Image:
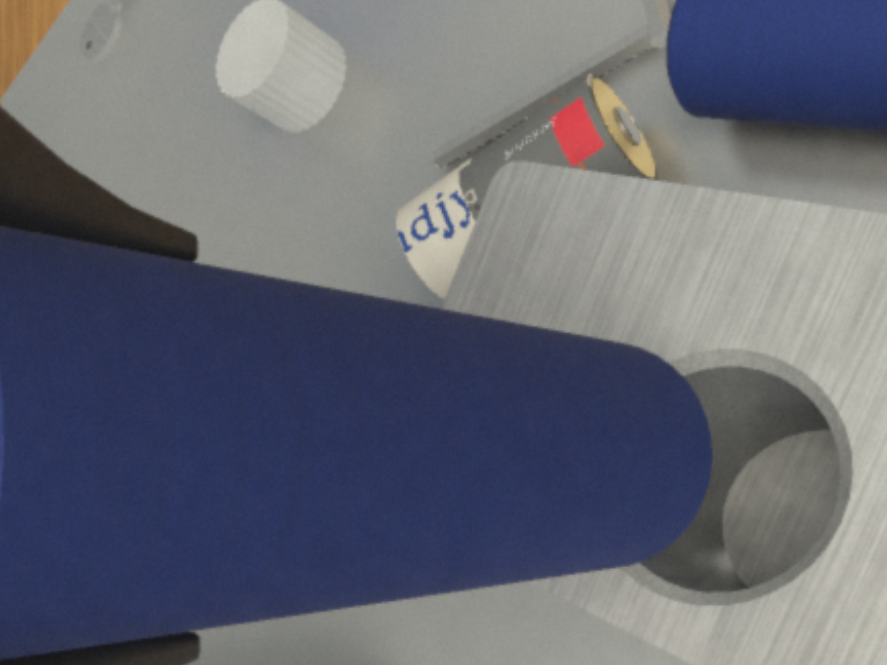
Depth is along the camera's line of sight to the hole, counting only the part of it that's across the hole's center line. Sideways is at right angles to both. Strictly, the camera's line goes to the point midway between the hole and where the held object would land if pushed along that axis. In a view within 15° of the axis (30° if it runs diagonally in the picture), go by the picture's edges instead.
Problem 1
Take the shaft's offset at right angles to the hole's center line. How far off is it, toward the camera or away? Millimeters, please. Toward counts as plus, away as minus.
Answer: -9.2 mm

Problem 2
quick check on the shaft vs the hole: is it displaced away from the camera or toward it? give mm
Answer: away from the camera, 9.2 mm

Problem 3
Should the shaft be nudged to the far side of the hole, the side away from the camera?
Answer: No

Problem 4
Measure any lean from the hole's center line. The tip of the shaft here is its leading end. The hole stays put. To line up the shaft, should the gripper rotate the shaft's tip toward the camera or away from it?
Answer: Rotate the tip 4.3° toward the camera.

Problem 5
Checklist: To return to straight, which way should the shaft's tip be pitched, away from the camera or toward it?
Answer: The tip should be pitched 4.3° toward the camera.

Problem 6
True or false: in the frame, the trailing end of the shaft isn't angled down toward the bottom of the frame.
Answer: False
